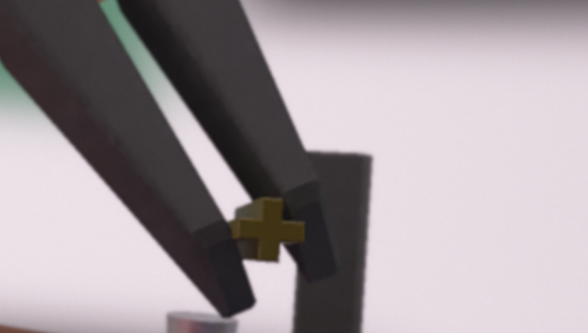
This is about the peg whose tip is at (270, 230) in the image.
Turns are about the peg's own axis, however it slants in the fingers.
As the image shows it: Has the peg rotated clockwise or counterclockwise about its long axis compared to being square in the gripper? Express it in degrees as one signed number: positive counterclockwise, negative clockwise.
-28
